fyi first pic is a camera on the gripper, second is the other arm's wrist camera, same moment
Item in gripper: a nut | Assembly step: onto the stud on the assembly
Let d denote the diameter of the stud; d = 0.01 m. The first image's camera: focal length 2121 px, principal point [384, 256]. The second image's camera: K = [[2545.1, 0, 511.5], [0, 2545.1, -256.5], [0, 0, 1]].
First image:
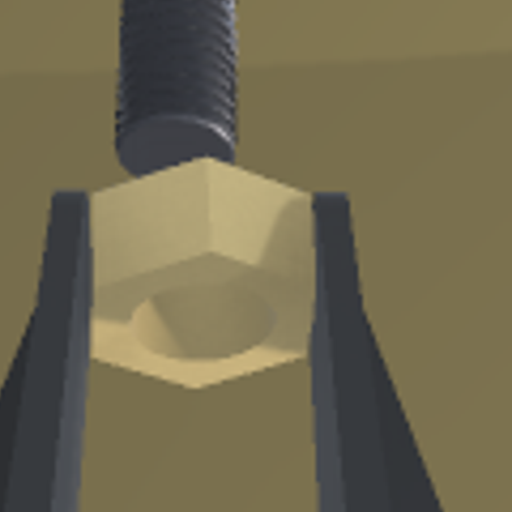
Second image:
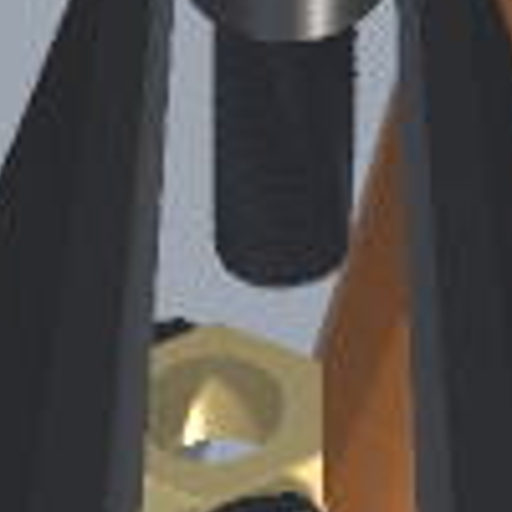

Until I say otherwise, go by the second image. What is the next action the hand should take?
Swing the nut's rear end 2 deg away from the viewer, pivoting on its leading end. Shift the nut 5.0 mm to the right and 4.4 mm away from the viewer. Then guide it straight on.
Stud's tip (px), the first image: [176, 154]
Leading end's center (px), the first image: [198, 227]
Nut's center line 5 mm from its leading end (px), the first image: [201, 283]
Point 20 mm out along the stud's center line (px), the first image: [172, 367]
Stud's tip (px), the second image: [282, 244]
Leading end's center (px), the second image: [211, 407]
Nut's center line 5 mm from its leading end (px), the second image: [213, 457]
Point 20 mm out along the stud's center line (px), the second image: [280, 437]
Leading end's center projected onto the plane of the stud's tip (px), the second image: [210, 291]
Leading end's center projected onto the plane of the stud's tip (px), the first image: [199, 105]
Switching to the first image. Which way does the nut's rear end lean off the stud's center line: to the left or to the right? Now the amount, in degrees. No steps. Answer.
Right, 3 deg
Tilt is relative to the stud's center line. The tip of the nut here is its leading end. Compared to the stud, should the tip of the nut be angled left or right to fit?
Right.
